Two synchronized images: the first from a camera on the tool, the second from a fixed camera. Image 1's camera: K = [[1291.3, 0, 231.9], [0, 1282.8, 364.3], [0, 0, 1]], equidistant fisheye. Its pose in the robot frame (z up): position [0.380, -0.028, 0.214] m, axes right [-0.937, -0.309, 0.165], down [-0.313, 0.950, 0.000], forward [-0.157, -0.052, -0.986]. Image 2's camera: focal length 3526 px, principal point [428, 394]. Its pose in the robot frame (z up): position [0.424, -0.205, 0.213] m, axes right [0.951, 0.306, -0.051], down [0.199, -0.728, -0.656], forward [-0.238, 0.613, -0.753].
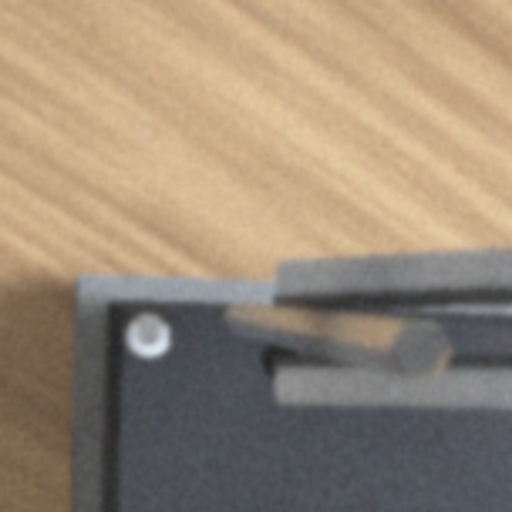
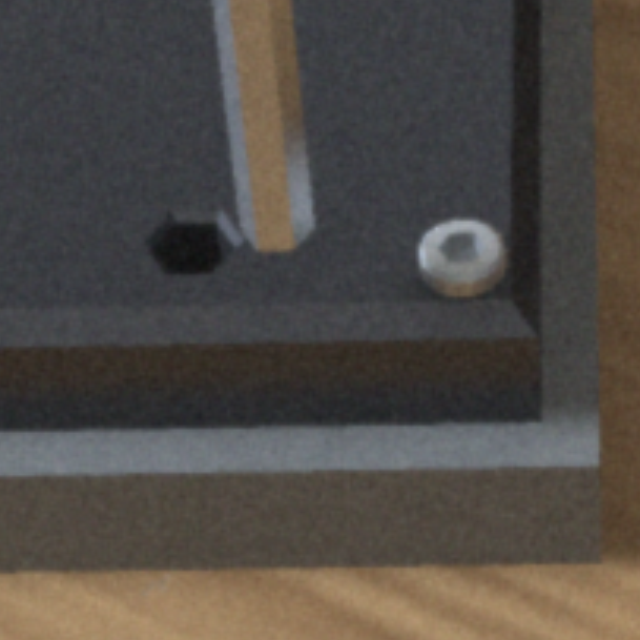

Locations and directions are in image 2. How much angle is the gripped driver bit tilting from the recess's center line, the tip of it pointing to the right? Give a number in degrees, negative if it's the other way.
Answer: 0
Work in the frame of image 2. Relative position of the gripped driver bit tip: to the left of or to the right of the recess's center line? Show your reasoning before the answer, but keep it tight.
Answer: Tip at [277, 231], recess at [193, 242]
Gap along the axis ≈ 7.0 mm
Pushed straight in, it lands at [285, 298]
Its miss has a component of 84.0 px to the right
Scale that way ≈ 13.53 px/mm
Offset = 84.0 / 13.53 = 6.2 mm
Answer: Right
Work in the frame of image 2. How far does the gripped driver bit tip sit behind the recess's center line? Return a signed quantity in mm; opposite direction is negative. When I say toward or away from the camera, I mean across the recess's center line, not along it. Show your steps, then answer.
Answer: Tip at [277, 231], recess at [193, 242]
Gap along the axis ≈ 7.0 mm
Pushed straight in, it lands at [285, 298]
Its miss has a component of 67.7 px toward the viewer
Scale that way ≈ 9.82 px/mm
Offset = 67.7 / 9.82 = 6.9 mm
Answer: -6.9
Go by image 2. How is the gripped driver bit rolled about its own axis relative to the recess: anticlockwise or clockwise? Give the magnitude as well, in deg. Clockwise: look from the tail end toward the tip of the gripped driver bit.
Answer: Anticlockwise, 2°
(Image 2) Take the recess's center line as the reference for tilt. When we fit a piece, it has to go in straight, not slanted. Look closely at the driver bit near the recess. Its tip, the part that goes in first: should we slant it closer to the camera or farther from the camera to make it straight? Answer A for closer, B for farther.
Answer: B
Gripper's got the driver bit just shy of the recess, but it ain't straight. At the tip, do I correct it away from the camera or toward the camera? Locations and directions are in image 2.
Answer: Away
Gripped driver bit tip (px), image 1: [241, 317]
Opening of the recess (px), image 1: [279, 359]
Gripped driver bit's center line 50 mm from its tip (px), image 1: [322, 332]
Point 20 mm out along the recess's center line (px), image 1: [308, 358]
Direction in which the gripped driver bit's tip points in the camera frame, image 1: [-0.17, -0.07, 0.98]
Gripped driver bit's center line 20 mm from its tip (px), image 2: [253, 14]
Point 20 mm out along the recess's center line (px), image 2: [164, 46]
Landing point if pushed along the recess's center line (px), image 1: [233, 319]
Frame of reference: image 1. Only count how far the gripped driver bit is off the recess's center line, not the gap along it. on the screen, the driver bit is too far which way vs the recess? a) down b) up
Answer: b
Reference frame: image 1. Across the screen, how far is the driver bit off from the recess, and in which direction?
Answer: 7.0 mm to the left
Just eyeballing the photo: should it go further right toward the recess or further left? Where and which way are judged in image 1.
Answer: It should go further right.
